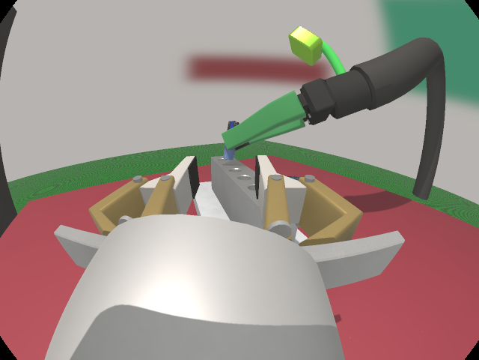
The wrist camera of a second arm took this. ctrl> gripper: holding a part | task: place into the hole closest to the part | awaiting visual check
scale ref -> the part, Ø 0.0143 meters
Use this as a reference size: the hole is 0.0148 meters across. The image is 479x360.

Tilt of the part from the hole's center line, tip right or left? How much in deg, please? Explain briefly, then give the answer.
Tip at (228, 159)
50 mm back along its center line: (233, 121)
If it were straight, that would be at (228, 121)
The difference has a component of 5.1 px right
At about 0.78 px/mm, that's 5.1 / 0.78 = 6.5 mm
Its top leans asin(6.5 / 50) = 7° that way, so its tip points left
=> 7° left
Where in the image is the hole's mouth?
(228, 164)
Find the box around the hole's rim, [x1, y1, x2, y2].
[222, 162, 233, 165]
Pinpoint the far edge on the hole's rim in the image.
(228, 162)
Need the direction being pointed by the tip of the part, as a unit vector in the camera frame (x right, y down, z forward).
[-0.15, 0.97, 0.19]
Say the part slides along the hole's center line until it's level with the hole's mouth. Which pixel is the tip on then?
(228, 164)
